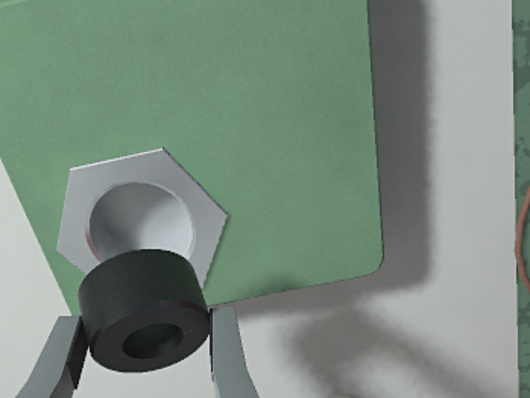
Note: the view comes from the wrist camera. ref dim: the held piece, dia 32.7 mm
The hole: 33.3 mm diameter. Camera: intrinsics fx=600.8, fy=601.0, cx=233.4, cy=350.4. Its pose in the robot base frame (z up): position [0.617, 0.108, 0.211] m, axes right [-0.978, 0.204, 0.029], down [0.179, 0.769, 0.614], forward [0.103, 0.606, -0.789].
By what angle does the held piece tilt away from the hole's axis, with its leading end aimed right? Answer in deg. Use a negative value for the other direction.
-21
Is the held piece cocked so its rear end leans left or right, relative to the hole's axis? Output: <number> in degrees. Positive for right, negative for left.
21
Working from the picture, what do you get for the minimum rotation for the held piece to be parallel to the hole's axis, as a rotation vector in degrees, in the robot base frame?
[25, 12, 0]
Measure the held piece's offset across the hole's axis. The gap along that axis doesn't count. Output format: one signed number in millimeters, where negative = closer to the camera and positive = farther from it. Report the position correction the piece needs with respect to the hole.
2.3
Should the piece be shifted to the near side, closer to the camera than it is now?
No
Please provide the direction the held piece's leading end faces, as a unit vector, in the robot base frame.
[0.19, -0.41, -0.89]
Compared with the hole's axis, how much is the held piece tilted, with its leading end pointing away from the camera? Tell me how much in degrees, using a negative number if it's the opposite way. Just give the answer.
-18
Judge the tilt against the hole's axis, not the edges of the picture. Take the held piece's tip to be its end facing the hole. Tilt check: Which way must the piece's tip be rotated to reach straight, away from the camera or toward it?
The tip must be rotated 18° away from the camera.
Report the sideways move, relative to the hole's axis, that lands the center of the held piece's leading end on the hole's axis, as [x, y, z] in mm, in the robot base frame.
[3.1, 1.0, 0.0]
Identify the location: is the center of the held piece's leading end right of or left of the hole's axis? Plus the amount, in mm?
right, 2.4 mm
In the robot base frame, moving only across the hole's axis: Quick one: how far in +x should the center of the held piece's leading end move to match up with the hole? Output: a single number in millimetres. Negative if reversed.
3.1
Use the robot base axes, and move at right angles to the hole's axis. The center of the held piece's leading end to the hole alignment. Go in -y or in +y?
+y
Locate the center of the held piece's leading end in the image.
(138,289)
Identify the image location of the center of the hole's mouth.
(140,233)
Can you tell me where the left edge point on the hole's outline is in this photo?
(89,221)
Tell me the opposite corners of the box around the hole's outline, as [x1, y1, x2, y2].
[88, 184, 191, 277]
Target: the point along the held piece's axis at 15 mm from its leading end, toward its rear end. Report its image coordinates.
(151,334)
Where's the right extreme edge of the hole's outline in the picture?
(190,244)
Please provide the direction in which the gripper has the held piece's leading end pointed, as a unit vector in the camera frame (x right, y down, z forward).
[-0.30, -0.83, 0.47]
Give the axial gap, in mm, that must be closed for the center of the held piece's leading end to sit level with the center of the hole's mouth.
36.9 mm
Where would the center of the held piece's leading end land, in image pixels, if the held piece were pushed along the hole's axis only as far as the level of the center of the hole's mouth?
(149,228)
